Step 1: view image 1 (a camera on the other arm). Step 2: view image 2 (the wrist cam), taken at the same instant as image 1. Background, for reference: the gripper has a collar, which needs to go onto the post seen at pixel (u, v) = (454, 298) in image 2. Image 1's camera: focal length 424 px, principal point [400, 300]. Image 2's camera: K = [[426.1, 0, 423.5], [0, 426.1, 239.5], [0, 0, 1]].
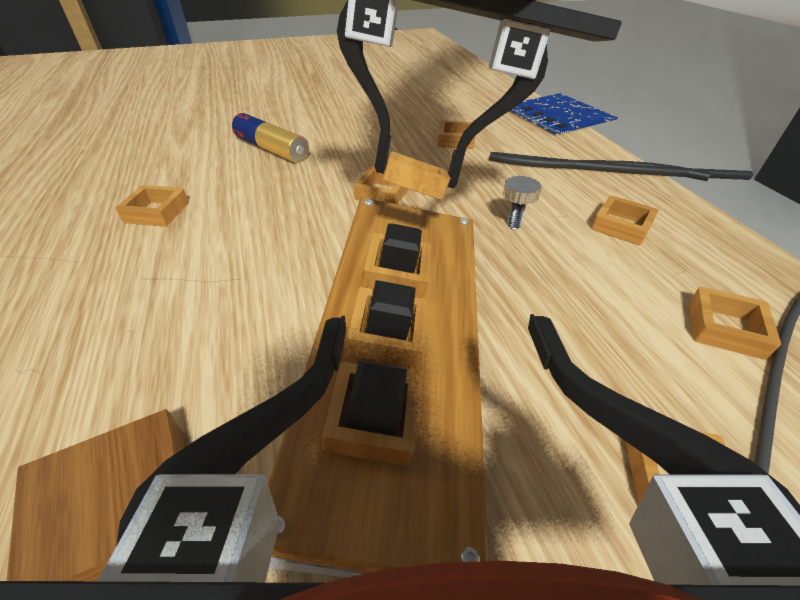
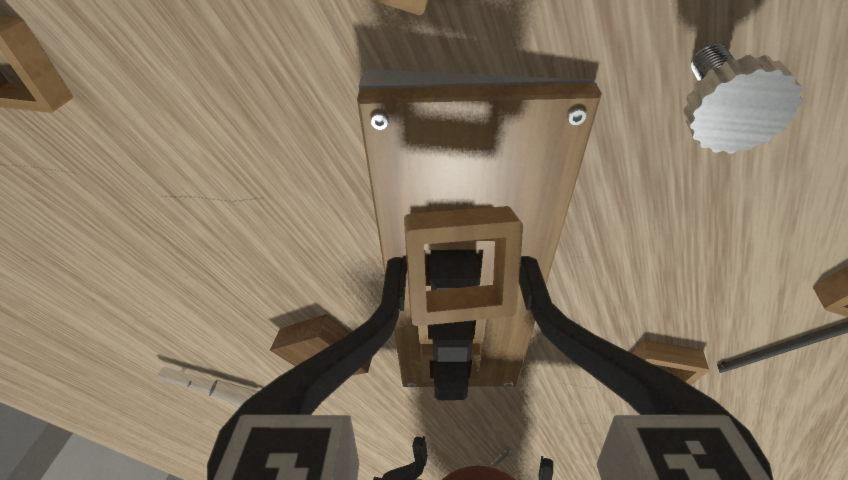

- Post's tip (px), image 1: [404, 233]
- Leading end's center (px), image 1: [412, 185]
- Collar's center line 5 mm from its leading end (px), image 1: [416, 174]
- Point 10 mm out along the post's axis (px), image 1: [408, 213]
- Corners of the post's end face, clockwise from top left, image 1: [392, 223], [418, 228], [416, 243], [389, 238]
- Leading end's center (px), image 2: [458, 257]
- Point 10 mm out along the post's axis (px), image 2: [455, 325]
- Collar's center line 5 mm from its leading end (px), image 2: [461, 266]
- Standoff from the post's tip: 6.9 mm
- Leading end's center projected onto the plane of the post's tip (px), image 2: [457, 237]
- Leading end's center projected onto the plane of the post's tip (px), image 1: [409, 198]
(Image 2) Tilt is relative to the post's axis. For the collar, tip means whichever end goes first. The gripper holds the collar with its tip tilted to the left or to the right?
The tip is tilted to the left.
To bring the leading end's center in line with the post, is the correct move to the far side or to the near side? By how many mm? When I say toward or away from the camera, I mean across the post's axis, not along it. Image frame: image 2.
28.2 mm to the far side
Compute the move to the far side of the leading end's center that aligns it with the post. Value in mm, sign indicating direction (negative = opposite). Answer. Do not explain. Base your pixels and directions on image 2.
28.2
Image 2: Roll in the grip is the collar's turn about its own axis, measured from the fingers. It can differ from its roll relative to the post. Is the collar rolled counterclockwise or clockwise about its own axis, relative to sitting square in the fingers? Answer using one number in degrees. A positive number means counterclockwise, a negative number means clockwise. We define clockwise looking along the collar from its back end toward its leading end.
1
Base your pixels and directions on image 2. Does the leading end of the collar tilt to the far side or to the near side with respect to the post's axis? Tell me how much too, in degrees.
19° to the far side
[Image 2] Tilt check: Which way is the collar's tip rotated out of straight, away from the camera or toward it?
The tip is rotated 19° away from the camera.
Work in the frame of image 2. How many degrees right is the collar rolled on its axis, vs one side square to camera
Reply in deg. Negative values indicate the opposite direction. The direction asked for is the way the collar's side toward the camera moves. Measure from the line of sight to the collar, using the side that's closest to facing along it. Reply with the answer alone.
17
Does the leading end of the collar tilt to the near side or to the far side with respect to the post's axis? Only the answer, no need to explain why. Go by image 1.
Near side
